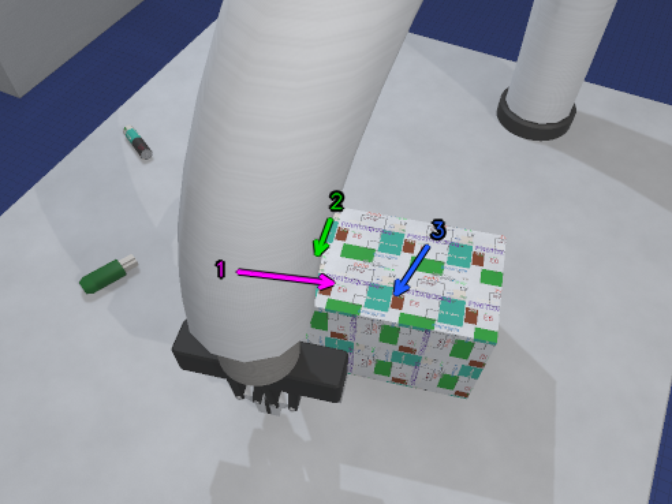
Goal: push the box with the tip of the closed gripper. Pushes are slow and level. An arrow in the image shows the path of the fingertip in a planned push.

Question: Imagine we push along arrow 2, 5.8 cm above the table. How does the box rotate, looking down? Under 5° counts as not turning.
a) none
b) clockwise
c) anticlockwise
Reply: c
